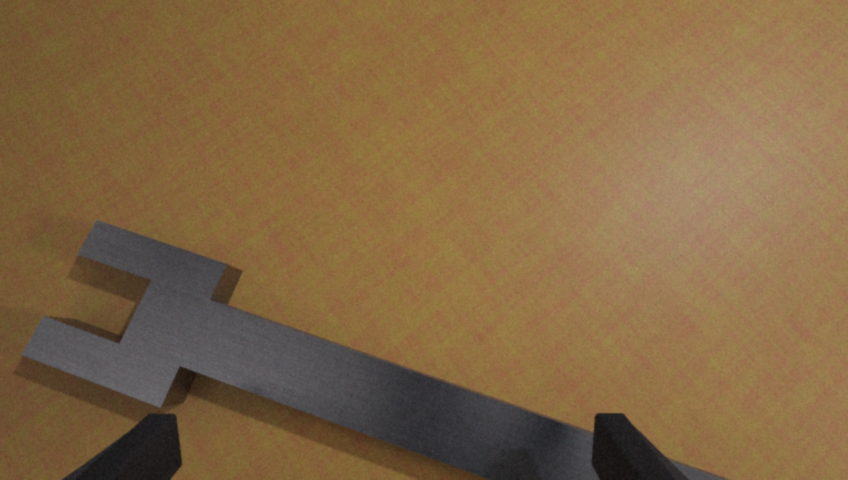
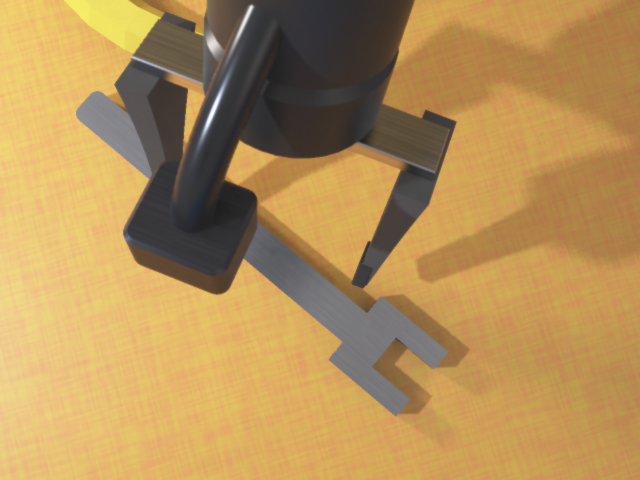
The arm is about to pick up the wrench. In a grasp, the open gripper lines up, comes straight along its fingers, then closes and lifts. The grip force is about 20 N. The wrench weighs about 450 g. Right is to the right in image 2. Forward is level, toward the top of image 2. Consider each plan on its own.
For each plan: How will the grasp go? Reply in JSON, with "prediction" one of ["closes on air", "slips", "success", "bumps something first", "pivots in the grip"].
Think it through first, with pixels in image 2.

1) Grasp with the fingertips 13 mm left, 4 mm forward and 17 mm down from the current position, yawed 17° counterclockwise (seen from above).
Open fingertips: (154, 228) and (334, 243)
Their height above the table: 13 mm
Way in: clear.
The fingers overlap it by 1 mm from their tips.
They meet a corner or a slope.
That's too steep for friction to hold.
Answer: {"prediction": "slips"}

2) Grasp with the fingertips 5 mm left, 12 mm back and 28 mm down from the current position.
Open fingertips: (180, 236) and (343, 300)
Their height above the table: 2 mm
Way in: a finger hits the wrench at (346, 296).
Answer: {"prediction": "bumps something first"}

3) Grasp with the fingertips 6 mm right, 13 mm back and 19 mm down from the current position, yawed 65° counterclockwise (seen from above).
Open fingertips: (215, 331) and (345, 206)
Their height above the table: 11 mm
Way in: clear.
The fingers overlap it by 3 mm from their tips.
Width at the pads: 19 mm
Once gripped, the pads press on it about 10° from head-on.
Weight: about 450 g
Center of mass: (265, 253)
The pads can hold that.
Answer: {"prediction": "success"}

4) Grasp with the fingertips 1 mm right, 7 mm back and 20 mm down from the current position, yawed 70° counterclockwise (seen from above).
Open fingertips: (211, 324) and (332, 191)
Their height above the table: 10 mm
Way in: clear.
The fingers overlap it by 4 mm from their tips.
Width at the pads: 18 mm
Once gripped, the pads press on it head-on.
Weight: about 450 g
Center of mass: (265, 253)
The pads can hold that.
Answer: {"prediction": "success"}

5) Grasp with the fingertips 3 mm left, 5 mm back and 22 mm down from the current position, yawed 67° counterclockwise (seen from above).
Open fingertips: (200, 317) and (325, 190)
Their height above the table: 8 mm
Way in: clear.
The fingers overlap it by 6 mm from their tips.
Width at the pads: 19 mm
Once gripped, the pads press on it head-on.
Weight: about 450 g
Center of mass: (265, 253)
The pads can hold that.
Answer: {"prediction": "success"}

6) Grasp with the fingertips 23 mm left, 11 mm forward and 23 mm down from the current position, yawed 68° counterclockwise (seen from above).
Open fingertips: (163, 287) and (287, 160)
Their height above the table: 7 mm
Way in: clear.
The fingers overlap it by 7 mm from their tips.
Width at the pads: 19 mm
Once gripped, the pads press on it head-on.
Weight: about 450 g
Center of mass: (265, 253)
The pads can hold that.
Answer: {"prediction": "success"}

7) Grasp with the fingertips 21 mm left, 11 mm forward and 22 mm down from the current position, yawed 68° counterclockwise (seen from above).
Open fingertips: (166, 287) and (291, 159)
Their height above the table: 8 mm
Way in: clear.
The fingers overlap it by 6 mm from their tips.
Width at the pads: 19 mm
Once gripped, the pads press on it head-on.
Weight: about 450 g
Center of mass: (265, 253)
The pads can hold that.
Answer: {"prediction": "success"}

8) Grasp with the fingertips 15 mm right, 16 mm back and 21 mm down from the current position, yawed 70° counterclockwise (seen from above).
Open fingertips: (237, 342) and (357, 207)
Their height above the table: 9 mm
Way in: clear.
The fingers overlap it by 5 mm from their tips.
Width at the pads: 19 mm
Once gripped, the pads press on it head-on.
Weight: about 450 g
Center of mass: (265, 253)
The pads can hold that.
Answer: {"prediction": "success"}
